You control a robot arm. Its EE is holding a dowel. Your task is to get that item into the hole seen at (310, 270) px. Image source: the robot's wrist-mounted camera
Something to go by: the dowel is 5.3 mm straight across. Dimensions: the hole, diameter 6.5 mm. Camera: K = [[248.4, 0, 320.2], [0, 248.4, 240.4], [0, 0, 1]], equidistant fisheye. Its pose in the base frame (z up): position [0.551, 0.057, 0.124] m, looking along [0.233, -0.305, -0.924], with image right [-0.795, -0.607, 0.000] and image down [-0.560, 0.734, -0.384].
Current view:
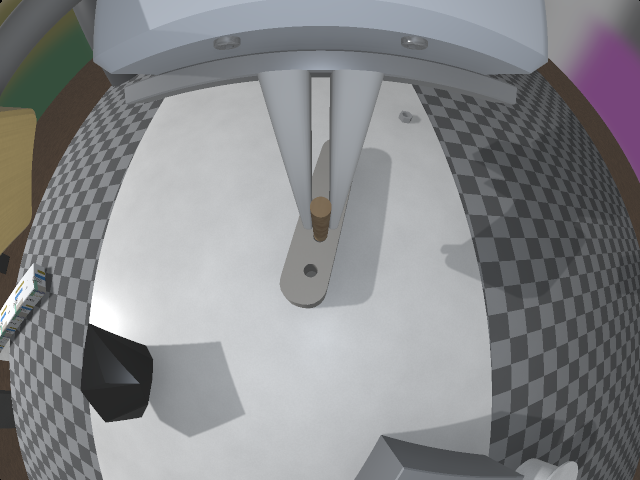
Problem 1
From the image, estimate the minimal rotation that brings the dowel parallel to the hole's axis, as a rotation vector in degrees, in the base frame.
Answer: [10, 8, 0]

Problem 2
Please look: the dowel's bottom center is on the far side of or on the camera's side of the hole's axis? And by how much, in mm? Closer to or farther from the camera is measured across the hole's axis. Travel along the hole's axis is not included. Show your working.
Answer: Bottom at (320, 234), hole at (310, 270)
Gap along the axis ≈ 24.6 mm
Pushed straight in, it lands at (320, 255)
Its miss has a component of 14.0 px away from the camera
Scale that way ≈ 2.05 px/mm
Offset = 14.0 / 2.05 = 6.8 mm
Answer: far side, 6.8 mm

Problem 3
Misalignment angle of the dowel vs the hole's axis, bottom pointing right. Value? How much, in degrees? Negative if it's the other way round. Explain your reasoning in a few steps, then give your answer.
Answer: Bottom at (320, 234)
30 mm back along its center line: (320, 212)
If it were straight, that would be at (320, 189)
The difference has a component of 1.6 px left
At about 3.78 px/mm, that's 1.6 / 3.78 = 0.4 mm
Its top leans asin(0.4 / 30) = 1° that way, so its bottom points right
Answer: 1

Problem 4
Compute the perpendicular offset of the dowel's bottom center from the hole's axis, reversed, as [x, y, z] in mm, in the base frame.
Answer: [-0.7, 8.4, 0.0]

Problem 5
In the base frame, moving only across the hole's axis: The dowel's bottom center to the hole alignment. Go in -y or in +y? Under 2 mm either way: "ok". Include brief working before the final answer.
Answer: Move right ≈ -5.1 mm, along [-0.75, -0.66, 0.00]
Move away from the camera ≈ -6.8 mm, along [0.66, -0.75, 0.00]
y: -5.1 × -0.66 + -6.8 × -0.75 = 8.5 mm
Answer: +y

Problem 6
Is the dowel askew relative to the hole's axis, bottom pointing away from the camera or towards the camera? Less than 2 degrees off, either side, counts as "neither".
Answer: away

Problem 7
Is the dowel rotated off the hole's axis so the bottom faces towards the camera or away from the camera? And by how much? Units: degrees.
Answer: away, 13 degrees
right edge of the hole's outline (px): (317, 270)
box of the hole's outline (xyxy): [303, 263, 317, 277]
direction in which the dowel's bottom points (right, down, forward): [0.00, 0.17, 0.99]
